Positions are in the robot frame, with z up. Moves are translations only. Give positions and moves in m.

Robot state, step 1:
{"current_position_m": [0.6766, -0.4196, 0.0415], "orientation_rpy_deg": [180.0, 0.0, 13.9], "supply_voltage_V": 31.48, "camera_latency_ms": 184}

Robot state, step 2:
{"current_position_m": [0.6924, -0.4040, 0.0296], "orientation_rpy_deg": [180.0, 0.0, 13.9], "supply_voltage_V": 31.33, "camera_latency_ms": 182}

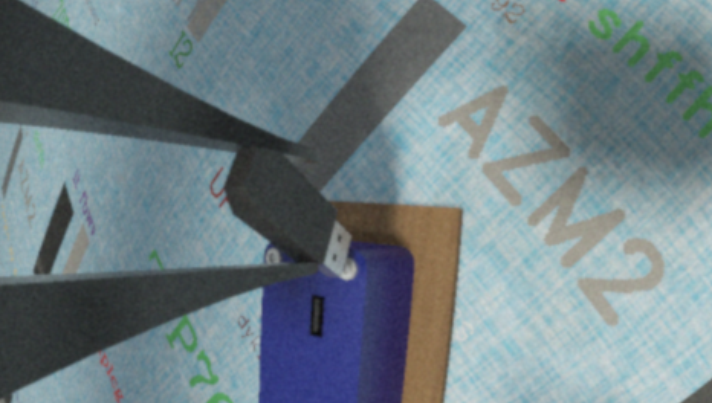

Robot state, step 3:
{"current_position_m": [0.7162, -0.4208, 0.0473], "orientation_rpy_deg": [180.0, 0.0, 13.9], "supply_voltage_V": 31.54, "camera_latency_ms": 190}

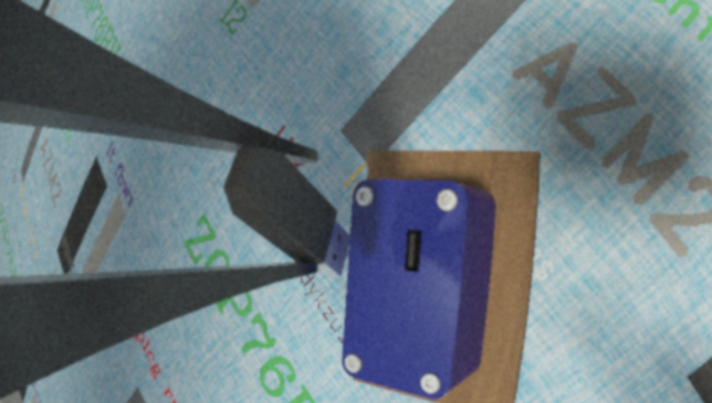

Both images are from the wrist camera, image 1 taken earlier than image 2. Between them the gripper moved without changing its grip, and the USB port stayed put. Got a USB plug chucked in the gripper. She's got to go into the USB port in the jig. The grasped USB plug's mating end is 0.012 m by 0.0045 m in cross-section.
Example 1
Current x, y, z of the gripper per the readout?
[0.7162, -0.4208, 0.0473]
